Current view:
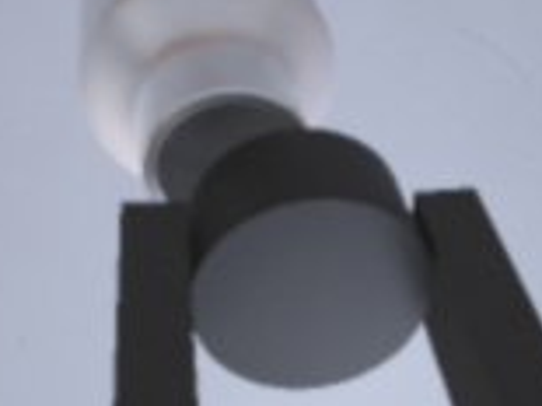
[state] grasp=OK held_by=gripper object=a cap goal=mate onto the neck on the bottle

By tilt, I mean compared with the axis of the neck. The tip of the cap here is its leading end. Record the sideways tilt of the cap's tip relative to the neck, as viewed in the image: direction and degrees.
Right, 3°
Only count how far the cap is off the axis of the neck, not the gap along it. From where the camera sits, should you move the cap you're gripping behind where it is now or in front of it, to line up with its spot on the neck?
In front
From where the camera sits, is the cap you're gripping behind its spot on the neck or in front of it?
Behind
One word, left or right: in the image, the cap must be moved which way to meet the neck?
left
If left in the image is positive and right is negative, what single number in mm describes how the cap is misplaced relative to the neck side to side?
-5.6 mm
